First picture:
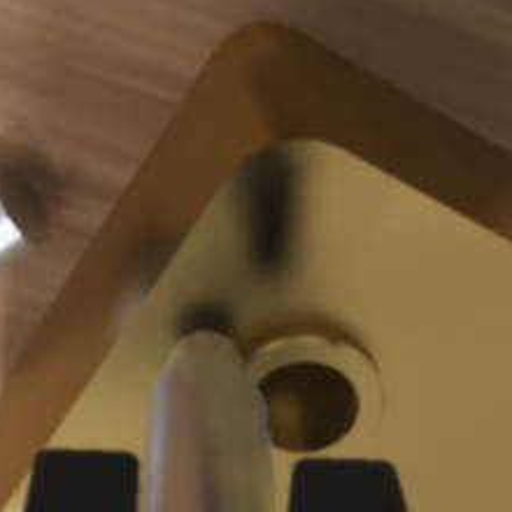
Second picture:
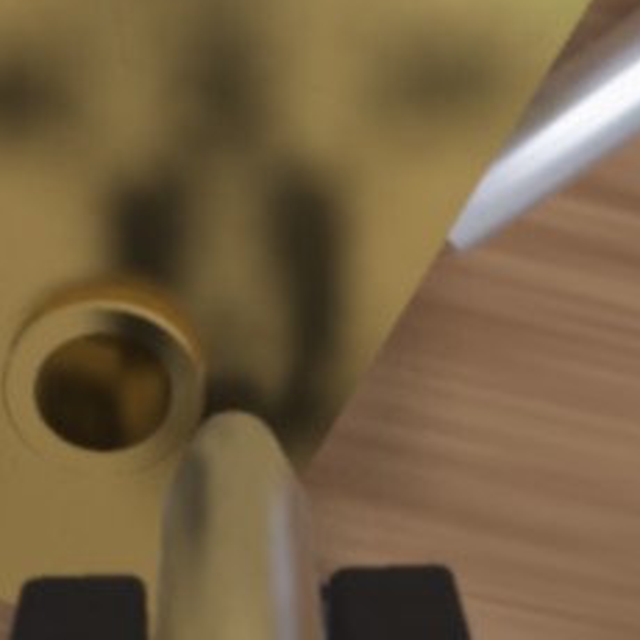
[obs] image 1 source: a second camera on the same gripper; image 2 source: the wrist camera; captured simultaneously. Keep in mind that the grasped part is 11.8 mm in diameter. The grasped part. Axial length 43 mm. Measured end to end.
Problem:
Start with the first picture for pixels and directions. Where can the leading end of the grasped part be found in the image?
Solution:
(204,360)

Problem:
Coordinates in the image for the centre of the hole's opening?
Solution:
(303,407)

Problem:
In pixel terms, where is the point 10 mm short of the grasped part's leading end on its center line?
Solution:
(206,441)

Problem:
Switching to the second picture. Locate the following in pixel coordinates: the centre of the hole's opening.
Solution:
(103,393)

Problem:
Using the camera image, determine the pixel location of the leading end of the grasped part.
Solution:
(233,447)

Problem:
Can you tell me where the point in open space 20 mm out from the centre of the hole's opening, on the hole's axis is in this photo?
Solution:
(68,606)

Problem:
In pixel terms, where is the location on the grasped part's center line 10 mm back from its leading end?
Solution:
(236,544)

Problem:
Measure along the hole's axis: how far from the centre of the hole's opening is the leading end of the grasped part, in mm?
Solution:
0.1 mm

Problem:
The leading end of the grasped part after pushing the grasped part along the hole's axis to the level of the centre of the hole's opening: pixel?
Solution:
(233,446)

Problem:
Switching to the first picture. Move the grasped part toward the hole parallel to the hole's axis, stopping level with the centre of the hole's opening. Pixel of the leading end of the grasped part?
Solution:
(204,359)

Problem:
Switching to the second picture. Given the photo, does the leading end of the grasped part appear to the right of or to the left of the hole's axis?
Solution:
Right

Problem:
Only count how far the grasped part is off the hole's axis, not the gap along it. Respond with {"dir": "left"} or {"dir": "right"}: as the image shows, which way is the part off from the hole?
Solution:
{"dir": "right"}

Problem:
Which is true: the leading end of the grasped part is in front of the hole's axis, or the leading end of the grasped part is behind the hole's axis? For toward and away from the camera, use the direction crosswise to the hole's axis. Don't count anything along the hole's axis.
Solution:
Behind

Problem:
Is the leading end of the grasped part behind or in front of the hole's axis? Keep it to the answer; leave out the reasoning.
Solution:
Behind

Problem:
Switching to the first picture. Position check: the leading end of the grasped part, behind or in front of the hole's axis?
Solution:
In front

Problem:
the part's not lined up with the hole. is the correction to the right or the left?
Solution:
to the right

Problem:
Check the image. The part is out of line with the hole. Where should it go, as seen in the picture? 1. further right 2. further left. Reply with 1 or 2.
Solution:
1
